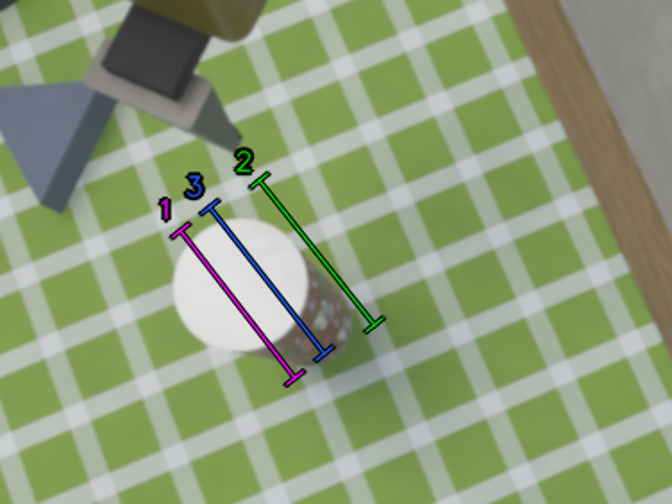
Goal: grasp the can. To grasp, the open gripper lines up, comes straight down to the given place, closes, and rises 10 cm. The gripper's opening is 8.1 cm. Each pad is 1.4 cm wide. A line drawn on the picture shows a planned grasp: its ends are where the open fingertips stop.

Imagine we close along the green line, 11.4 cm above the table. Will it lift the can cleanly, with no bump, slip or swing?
No
